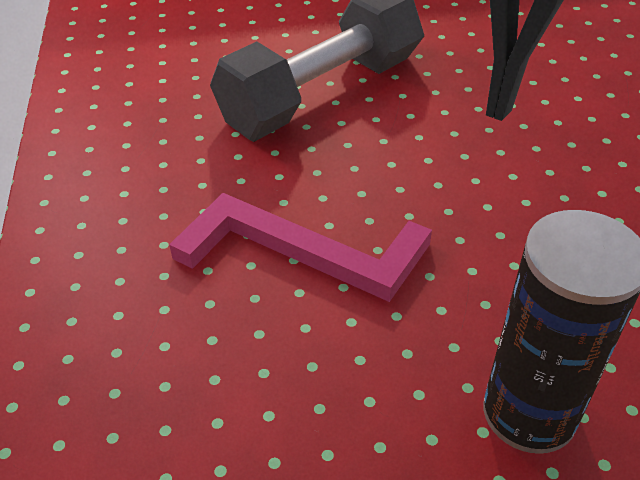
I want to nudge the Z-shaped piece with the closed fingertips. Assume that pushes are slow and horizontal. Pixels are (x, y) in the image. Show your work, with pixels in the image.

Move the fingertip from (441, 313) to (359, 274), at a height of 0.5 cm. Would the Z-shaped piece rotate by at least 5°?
Center of mass: (301, 244)
The line of the push goes through the center of mass.
That leaves almost no lever to turn it.
Answer: No
